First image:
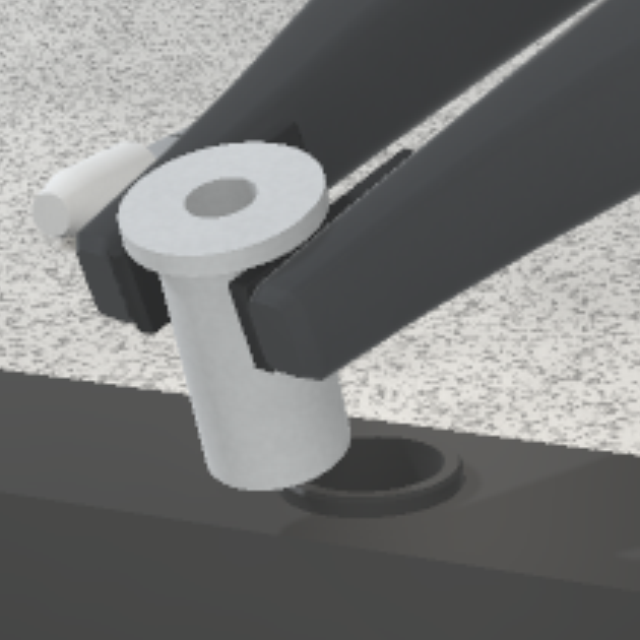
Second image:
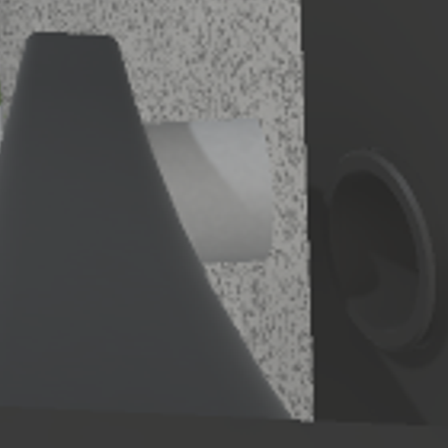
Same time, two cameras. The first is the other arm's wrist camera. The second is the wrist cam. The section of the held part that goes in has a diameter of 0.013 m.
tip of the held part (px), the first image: [278, 446]
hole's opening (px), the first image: [369, 463]
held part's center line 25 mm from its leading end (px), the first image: [221, 201]
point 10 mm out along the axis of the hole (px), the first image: [365, 359]
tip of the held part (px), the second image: [258, 188]
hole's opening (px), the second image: [371, 249]
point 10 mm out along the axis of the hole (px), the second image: [266, 266]
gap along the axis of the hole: 5.1 mm
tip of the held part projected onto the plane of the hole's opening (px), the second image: [306, 182]
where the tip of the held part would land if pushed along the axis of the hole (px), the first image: [281, 499]

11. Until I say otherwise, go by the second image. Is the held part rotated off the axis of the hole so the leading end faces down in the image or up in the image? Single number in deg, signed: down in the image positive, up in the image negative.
5.6

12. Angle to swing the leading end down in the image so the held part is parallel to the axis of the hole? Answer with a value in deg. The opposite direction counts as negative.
-5.6

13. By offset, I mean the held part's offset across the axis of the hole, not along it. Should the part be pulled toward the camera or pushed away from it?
pulled

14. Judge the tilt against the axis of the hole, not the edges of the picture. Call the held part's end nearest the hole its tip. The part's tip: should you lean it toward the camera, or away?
away

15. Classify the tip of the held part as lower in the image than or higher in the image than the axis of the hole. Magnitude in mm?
higher, 6.7 mm

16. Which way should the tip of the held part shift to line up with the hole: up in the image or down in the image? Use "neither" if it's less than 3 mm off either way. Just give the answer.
down
